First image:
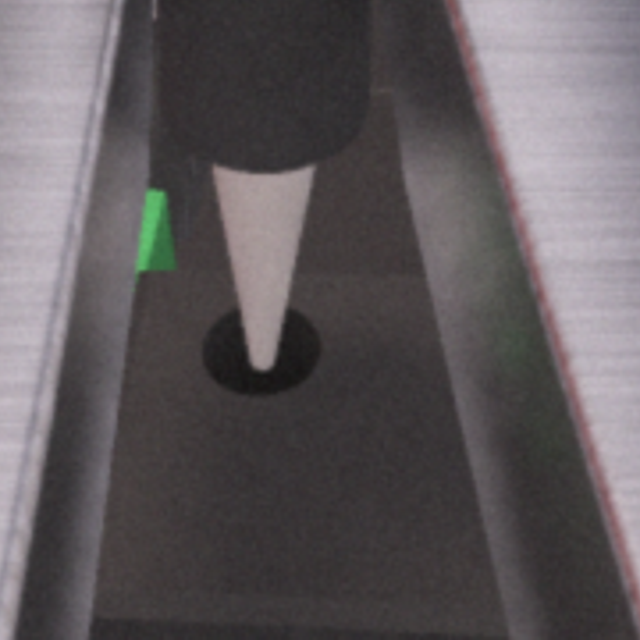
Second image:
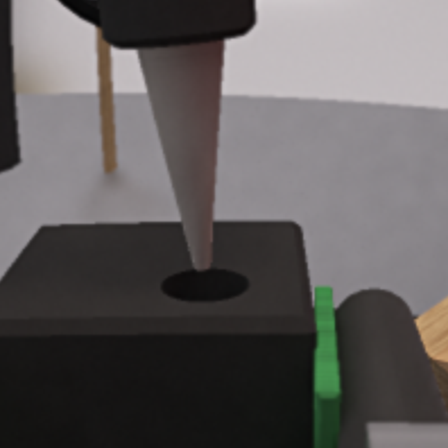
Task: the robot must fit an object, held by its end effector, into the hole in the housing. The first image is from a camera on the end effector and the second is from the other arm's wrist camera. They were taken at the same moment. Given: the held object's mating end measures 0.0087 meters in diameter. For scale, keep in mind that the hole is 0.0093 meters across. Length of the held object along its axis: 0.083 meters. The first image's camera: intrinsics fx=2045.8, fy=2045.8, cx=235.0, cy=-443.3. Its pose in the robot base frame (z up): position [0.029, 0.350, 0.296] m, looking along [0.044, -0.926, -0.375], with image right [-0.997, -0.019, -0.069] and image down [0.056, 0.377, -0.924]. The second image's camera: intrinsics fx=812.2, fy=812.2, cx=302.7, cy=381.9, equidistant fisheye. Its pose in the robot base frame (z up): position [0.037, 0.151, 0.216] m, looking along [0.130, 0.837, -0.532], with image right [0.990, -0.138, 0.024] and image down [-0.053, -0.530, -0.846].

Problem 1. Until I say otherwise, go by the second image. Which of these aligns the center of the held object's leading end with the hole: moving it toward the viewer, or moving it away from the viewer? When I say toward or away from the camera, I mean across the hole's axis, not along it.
Toward

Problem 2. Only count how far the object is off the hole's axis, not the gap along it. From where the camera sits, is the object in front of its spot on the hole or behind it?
behind

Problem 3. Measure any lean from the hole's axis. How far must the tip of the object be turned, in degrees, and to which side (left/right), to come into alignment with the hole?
4 degrees, left

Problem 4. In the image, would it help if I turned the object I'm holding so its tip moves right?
No
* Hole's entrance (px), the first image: (261, 348)
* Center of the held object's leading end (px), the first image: (262, 360)
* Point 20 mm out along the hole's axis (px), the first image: (242, 146)
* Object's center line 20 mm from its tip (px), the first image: (263, 154)
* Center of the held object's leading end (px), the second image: (202, 267)
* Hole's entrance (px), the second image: (205, 284)
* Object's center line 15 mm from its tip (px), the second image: (188, 127)
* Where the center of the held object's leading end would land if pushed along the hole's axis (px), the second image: (202, 276)
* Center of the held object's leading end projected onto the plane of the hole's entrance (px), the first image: (263, 370)
